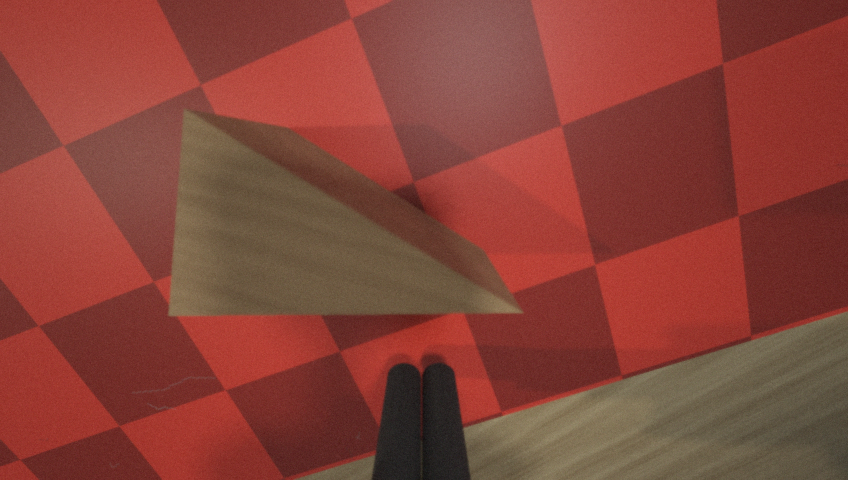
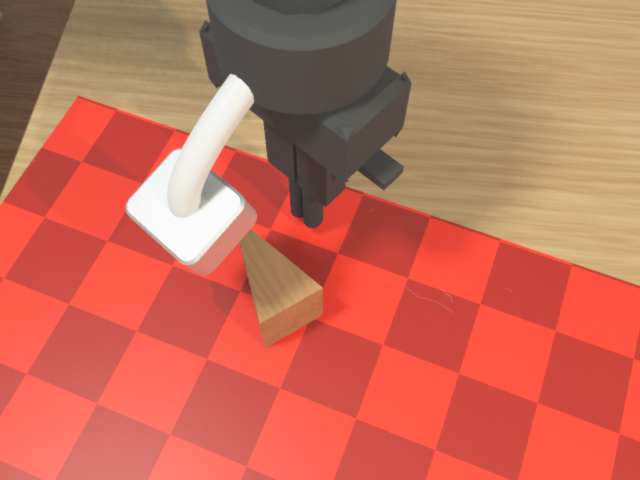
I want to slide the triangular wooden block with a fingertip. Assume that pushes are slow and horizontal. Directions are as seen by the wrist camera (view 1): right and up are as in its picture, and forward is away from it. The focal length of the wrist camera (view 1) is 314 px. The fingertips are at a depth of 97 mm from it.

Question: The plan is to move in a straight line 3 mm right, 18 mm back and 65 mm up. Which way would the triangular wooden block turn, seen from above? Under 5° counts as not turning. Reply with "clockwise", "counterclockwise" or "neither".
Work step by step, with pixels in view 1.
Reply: The push goes from [421, 379] to [434, 151].
In view 1, it goes mostly up.
The center of mass is at [330, 227]. Projected to the push's height, it's at [339, 219].
The push's line passes right of the center of mass.
Pushing up, right of the center of mass, turns it counterclockwise.
Answer: counterclockwise

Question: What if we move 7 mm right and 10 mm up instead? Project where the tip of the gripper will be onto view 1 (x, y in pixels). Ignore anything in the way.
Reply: [442, 346]

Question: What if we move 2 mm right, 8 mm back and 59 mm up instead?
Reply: [427, 185]

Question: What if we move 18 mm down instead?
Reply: [421, 438]
